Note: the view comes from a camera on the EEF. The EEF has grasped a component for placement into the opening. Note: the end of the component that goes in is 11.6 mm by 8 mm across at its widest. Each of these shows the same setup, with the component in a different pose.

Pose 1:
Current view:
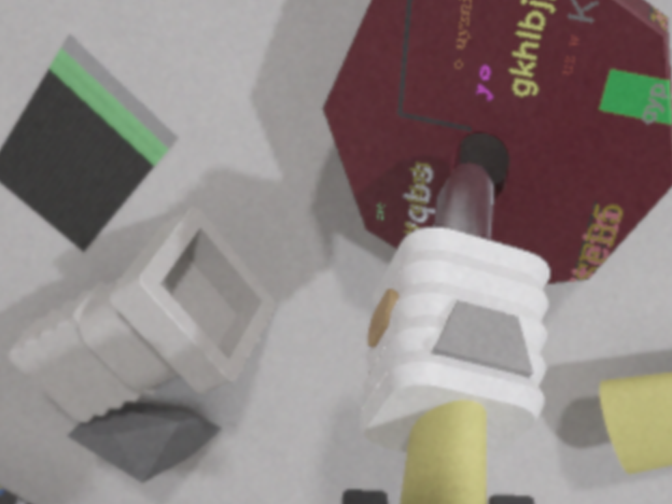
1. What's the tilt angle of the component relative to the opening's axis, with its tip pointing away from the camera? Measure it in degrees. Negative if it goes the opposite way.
-18
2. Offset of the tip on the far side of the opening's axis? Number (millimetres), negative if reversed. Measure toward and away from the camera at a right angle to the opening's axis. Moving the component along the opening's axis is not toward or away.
-1.3
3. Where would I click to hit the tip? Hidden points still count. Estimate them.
[465, 181]
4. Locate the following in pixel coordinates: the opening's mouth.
[479, 170]

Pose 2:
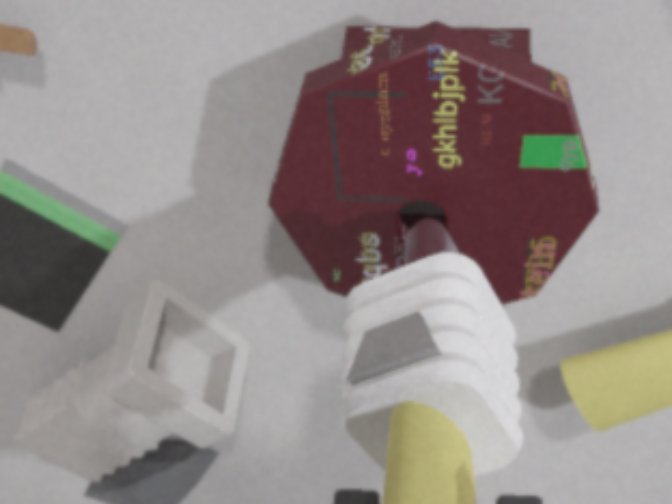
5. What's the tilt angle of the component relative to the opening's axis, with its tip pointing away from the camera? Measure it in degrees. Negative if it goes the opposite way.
1
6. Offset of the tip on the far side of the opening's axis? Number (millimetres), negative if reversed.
-3.9
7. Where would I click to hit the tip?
[432, 238]
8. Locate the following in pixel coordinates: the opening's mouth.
[421, 230]

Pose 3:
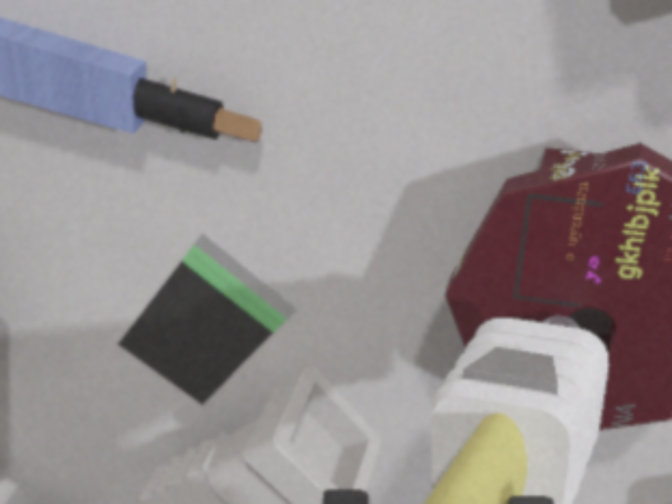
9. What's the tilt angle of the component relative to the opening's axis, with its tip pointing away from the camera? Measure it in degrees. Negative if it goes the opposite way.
9
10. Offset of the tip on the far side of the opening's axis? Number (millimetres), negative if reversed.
-0.4
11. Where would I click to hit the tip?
[562, 337]
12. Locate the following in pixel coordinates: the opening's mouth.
[587, 337]

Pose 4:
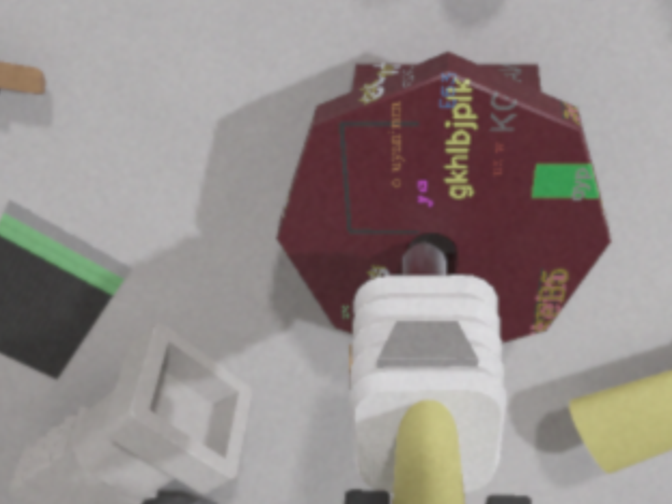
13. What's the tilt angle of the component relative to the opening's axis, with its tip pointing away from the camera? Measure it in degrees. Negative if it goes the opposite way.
2
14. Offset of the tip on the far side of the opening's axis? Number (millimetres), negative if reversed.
-0.4
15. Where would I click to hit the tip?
[423, 262]
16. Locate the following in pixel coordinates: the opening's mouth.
[431, 263]

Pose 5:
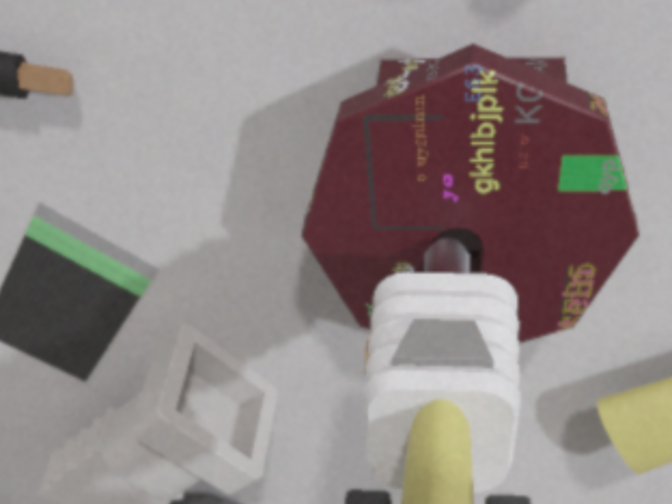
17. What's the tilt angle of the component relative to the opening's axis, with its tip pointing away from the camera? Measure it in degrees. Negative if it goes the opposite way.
0
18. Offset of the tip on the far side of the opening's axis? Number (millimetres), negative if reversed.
-0.4
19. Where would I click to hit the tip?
[446, 258]
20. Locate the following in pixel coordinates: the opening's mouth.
[456, 259]

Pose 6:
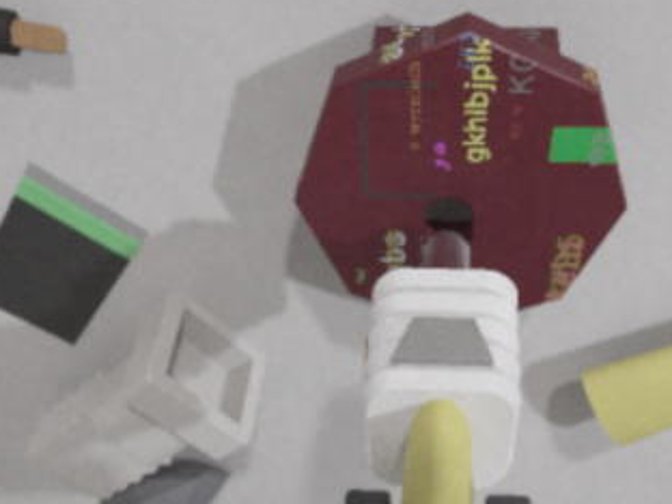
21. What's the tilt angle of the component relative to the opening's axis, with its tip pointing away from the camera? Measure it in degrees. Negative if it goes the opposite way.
0
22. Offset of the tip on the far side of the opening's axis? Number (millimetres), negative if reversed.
0.0
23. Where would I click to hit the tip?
[446, 250]
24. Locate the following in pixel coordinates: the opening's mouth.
[447, 228]

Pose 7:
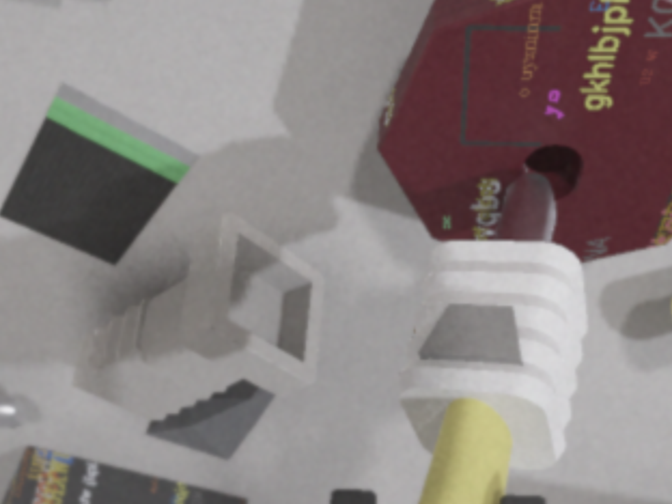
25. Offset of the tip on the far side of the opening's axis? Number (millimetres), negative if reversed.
1.4
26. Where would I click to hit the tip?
[533, 192]
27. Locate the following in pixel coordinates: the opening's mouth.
[550, 176]

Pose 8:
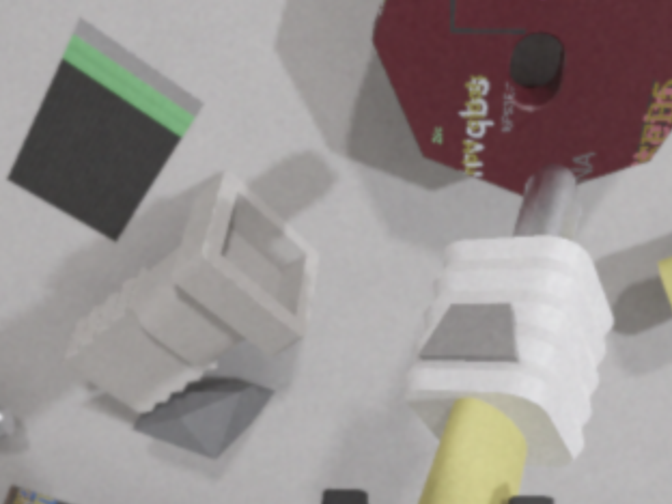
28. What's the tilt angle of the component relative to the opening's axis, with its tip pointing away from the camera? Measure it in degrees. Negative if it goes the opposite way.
-14
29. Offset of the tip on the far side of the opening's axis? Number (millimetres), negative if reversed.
5.9
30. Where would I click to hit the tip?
[557, 183]
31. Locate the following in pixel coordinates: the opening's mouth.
[535, 72]
